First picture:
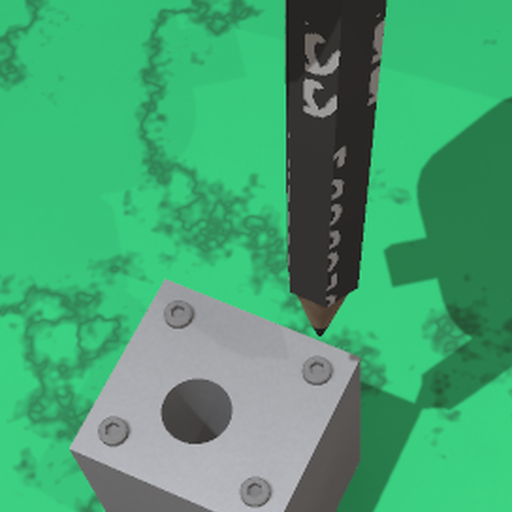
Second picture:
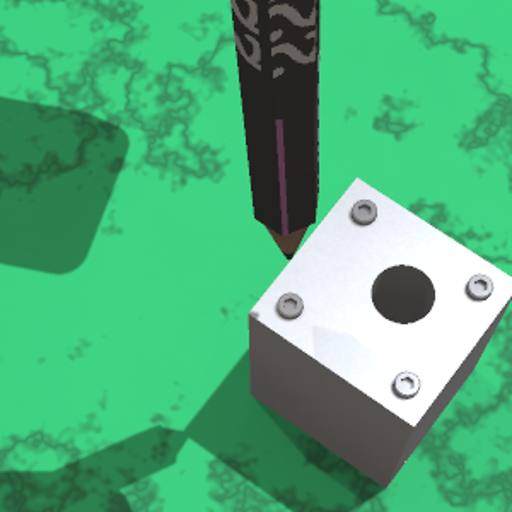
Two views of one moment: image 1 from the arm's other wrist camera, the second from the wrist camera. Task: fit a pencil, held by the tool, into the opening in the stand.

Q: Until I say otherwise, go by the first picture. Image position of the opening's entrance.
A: (196, 411)
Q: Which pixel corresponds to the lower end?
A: (319, 333)
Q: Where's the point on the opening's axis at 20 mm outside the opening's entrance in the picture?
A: (179, 353)
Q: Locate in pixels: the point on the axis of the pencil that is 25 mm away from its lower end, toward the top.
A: (324, 239)
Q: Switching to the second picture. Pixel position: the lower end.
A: (289, 257)
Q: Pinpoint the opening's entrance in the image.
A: (403, 294)
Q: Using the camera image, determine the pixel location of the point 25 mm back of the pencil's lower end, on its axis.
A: (285, 176)
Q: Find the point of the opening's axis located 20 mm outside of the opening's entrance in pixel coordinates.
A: (419, 242)
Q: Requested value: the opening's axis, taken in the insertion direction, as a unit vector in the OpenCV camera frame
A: [0.02, 0.25, 0.97]
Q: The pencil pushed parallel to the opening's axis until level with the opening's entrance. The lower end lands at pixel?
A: (286, 298)
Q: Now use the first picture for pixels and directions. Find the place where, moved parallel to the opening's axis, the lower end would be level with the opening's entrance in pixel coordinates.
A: (322, 381)
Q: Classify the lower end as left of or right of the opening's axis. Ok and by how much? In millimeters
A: 21 mm right
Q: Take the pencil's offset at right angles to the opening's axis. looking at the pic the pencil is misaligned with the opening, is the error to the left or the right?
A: to the right
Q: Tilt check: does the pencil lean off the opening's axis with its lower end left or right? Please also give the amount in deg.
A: 3 degrees left
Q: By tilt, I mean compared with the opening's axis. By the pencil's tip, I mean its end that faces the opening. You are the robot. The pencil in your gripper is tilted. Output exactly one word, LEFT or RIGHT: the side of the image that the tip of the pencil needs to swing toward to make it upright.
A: RIGHT
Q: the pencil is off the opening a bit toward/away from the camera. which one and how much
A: away, 1 mm
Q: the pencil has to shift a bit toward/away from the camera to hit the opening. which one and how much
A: toward, 1 mm
